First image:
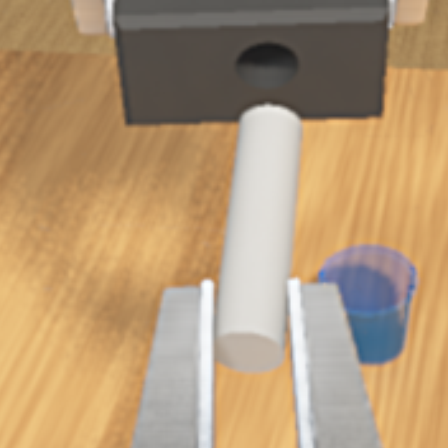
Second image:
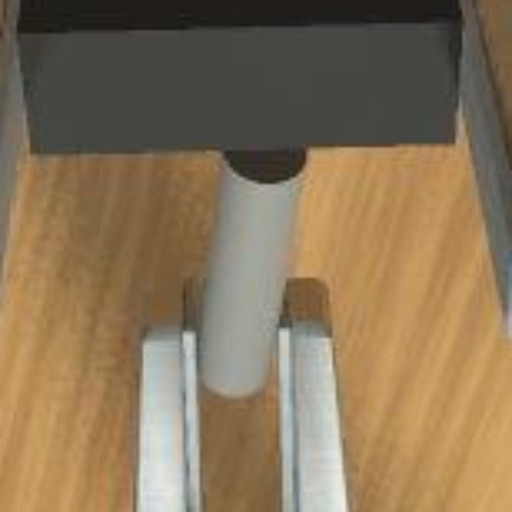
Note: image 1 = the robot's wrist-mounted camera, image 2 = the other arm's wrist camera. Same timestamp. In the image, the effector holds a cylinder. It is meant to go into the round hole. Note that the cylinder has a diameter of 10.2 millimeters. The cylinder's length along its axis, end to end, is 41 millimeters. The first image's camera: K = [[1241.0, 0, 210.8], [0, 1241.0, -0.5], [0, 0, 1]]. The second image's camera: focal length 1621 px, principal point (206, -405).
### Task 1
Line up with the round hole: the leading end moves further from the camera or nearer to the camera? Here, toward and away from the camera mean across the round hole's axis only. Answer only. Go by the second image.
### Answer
Nearer
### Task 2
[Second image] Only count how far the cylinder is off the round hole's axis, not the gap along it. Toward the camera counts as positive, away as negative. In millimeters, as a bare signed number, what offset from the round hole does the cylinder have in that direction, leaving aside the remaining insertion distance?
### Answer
-1.8
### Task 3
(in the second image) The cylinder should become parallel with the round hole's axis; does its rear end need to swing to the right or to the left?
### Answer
Right
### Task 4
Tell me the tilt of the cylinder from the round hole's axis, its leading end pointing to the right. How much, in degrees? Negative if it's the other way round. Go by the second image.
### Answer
7
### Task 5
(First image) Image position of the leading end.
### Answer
(271, 127)
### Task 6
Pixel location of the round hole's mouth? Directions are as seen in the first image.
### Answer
(267, 65)
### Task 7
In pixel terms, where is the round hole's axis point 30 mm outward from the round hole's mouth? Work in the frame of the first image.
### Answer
(274, 206)
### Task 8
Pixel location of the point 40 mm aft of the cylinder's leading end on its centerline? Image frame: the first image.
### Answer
(247, 348)
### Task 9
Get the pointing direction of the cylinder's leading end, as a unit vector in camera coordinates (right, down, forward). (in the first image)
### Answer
[0.11, -0.67, 0.73]
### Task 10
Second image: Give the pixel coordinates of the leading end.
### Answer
(265, 147)
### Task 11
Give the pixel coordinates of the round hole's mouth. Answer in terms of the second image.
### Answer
(263, 83)
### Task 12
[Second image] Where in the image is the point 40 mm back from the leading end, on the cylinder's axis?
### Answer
(232, 356)
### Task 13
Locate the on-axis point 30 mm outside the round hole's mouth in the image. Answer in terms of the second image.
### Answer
(266, 261)
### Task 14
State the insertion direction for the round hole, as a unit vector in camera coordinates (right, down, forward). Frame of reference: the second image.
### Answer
[-0.03, -0.87, -0.50]
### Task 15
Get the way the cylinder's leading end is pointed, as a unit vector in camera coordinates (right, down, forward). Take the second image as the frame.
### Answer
[0.09, -0.85, -0.52]
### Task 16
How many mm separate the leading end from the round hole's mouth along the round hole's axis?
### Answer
12.4 mm
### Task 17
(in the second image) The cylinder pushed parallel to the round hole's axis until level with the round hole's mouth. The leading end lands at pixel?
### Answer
(263, 71)
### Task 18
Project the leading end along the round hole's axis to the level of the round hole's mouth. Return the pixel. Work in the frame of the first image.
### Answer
(268, 73)
